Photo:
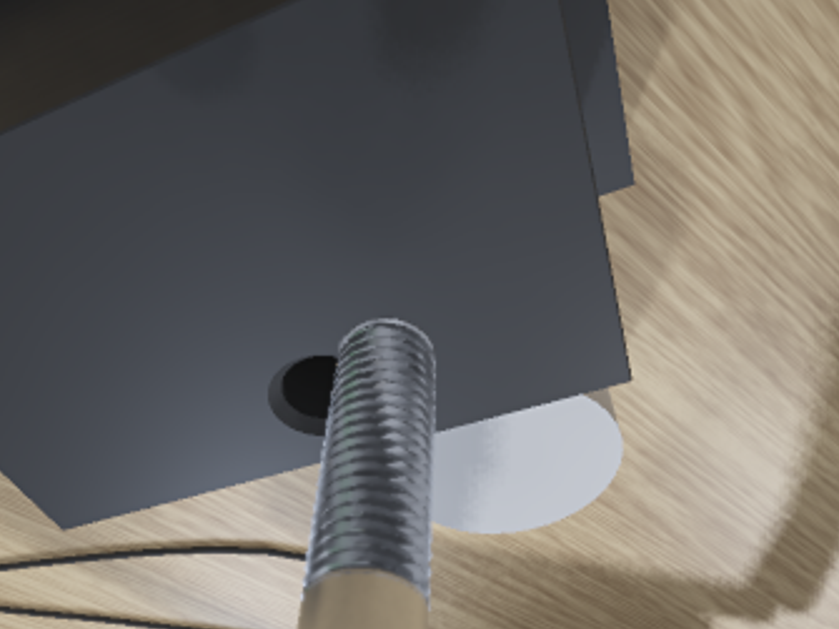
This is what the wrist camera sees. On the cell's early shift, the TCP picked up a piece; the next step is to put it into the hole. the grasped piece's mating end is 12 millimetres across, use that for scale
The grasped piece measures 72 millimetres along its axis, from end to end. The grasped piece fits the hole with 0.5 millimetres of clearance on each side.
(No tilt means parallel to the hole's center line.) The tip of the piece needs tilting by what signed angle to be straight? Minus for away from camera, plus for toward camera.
+4°
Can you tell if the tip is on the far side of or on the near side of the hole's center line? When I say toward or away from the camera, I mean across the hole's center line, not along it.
Near side
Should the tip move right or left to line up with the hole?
Left
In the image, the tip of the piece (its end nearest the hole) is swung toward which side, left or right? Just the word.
right
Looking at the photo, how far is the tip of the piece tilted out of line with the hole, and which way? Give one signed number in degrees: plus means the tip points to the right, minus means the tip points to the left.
5°
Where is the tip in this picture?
(386, 355)
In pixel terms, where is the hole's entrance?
(323, 397)
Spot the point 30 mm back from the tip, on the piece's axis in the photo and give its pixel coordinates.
(369, 547)
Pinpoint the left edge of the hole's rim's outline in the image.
(280, 397)
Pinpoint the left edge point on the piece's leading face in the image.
(338, 354)
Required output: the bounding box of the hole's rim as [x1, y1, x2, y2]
[280, 364, 366, 427]
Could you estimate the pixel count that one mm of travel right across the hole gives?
6.6
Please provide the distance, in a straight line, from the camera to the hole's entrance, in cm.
13.2 cm
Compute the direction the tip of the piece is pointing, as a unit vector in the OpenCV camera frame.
[0.11, -0.73, 0.67]
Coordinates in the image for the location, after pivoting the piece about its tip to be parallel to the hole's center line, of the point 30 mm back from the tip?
(395, 561)
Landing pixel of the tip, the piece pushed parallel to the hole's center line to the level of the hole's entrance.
(383, 274)
